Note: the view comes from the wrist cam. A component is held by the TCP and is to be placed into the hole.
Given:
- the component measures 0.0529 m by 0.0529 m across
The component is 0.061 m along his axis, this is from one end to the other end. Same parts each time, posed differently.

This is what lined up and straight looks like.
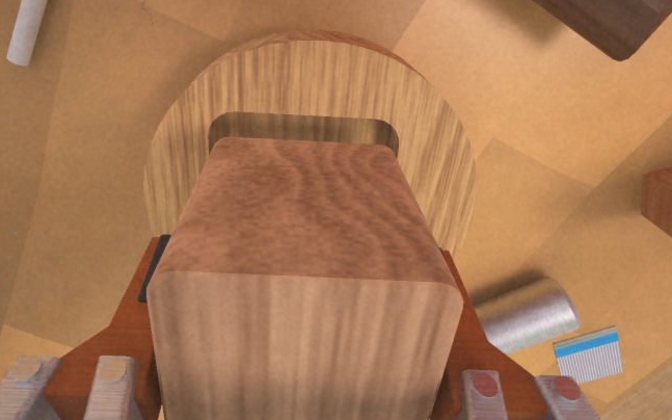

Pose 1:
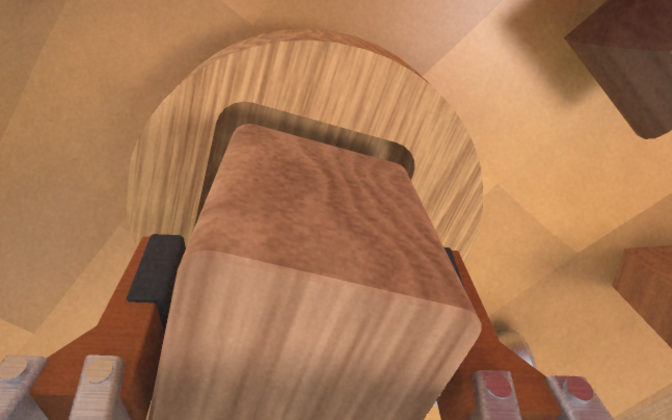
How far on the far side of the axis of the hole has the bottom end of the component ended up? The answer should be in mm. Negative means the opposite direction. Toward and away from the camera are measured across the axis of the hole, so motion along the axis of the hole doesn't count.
2.2
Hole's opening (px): (297, 210)
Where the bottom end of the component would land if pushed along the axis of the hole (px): (301, 217)

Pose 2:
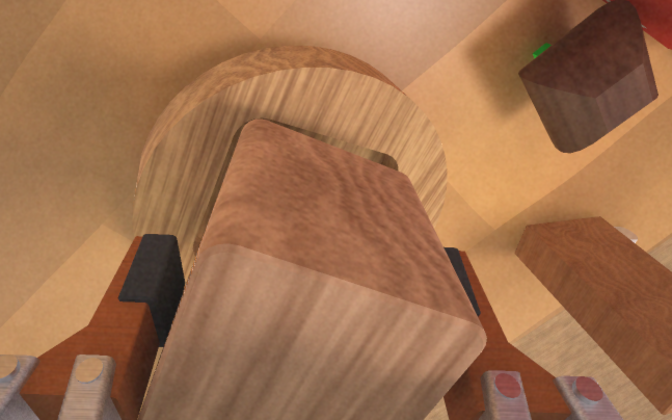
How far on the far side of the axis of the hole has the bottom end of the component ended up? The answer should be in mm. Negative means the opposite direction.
-7.5
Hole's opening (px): (296, 211)
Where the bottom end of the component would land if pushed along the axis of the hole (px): (292, 194)

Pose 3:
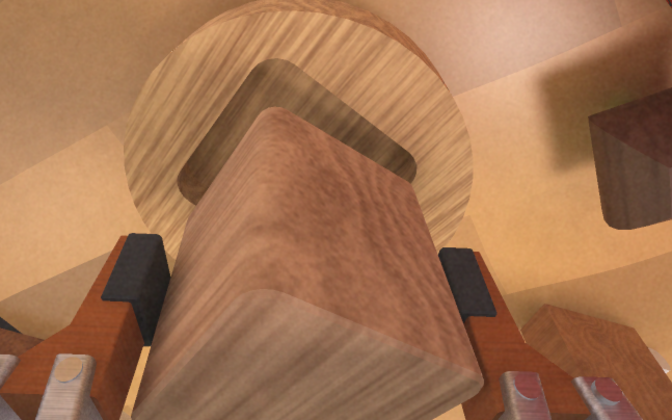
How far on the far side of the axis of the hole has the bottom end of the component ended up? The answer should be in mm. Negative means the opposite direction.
4.4
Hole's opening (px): (292, 178)
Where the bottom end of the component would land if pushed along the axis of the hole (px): (300, 191)

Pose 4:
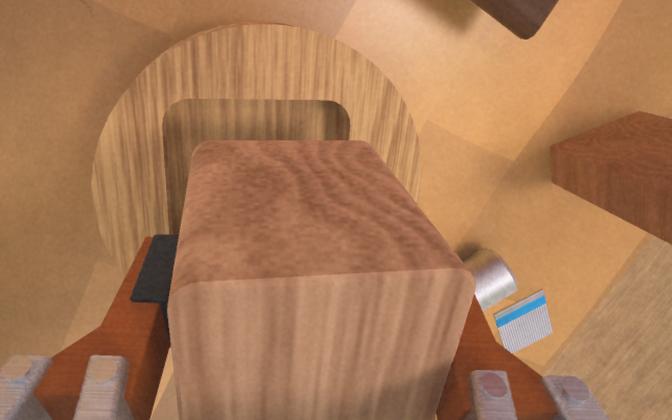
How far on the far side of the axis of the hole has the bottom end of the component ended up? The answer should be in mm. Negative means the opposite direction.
5.8
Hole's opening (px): (259, 188)
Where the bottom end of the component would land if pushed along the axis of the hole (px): (275, 199)

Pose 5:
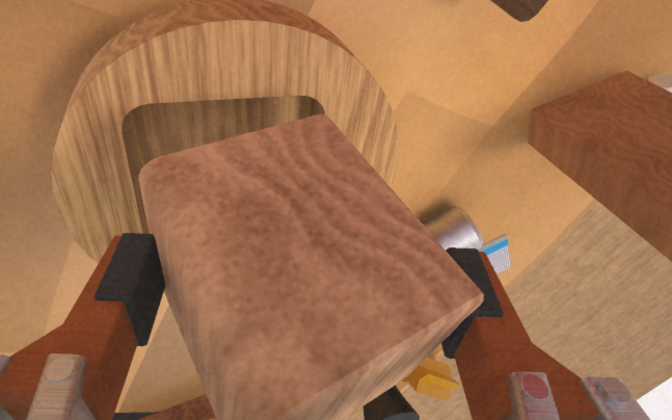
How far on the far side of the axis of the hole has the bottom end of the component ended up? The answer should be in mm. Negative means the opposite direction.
-5.5
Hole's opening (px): (231, 182)
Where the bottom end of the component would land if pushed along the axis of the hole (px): (232, 168)

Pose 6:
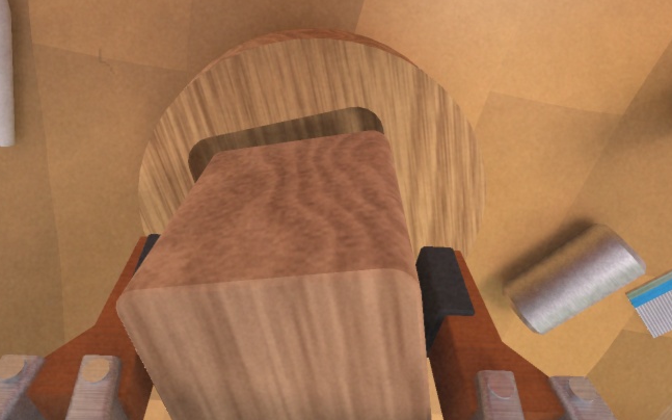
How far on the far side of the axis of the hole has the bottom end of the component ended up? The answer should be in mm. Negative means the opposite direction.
0.2
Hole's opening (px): (299, 209)
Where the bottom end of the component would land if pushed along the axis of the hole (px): (309, 209)

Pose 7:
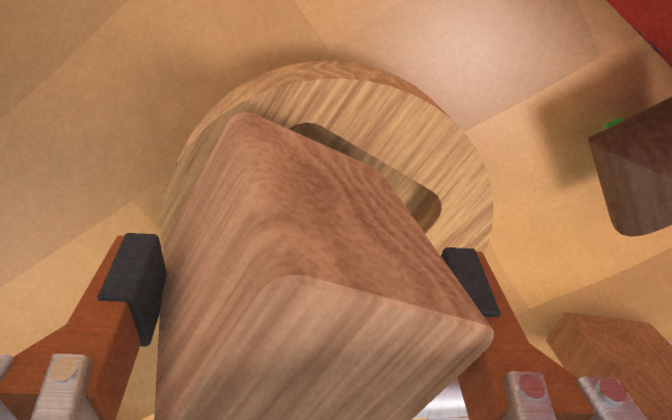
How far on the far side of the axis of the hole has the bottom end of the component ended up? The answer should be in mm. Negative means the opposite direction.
-12.2
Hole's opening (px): (326, 230)
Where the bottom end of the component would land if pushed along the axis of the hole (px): (275, 202)
